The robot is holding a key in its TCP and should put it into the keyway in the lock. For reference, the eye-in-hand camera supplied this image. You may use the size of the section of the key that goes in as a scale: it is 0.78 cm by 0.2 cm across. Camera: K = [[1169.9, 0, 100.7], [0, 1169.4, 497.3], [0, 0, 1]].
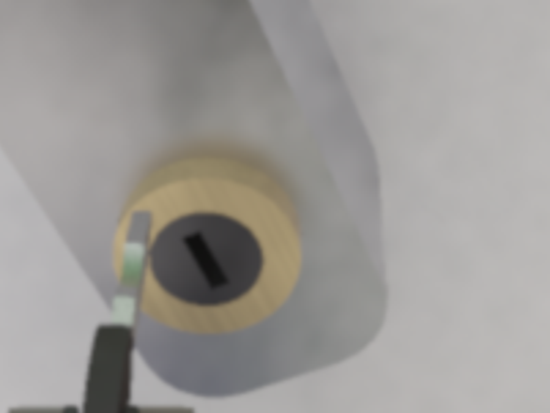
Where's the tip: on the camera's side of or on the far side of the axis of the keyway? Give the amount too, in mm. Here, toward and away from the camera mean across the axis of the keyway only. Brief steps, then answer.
Tip at [142, 219], keyway at [205, 260]
Gap along the axis ≈ 7.2 mm
Pushed straight in, it lands at [148, 184]
Its miss has a component of 68.4 px towards the camera
Scale that way ≈ 7.2 px/mm
Offset = 68.4 / 7.2 = 9.5 mm
Final answer: 9.5 mm to the camera's side
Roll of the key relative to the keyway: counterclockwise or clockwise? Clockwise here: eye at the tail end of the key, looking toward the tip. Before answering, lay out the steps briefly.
Across its tip, its midline runs from [133, 219] to [151, 220]
Matched to the keyway, that would run from [134, 222] to [150, 216]
So it's rolled about 31° clockwise
Final answer: Clockwise
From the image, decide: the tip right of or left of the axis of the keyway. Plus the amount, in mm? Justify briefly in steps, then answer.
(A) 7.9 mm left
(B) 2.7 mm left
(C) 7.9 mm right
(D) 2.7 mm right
Tip at [142, 219], keyway at [205, 260]
Gap along the axis ≈ 7.2 mm
Pushed straight in, it lands at [148, 184]
Its miss has a component of 67.0 px left
Scale that way ≈ 8.48 px/mm
Offset = 67.0 / 8.48 = 7.9 mm
Final answer: A
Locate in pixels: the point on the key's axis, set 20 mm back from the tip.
[122, 334]
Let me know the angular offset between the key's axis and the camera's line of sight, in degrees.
34
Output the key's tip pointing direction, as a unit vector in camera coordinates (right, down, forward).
[0.12, -0.73, 0.67]
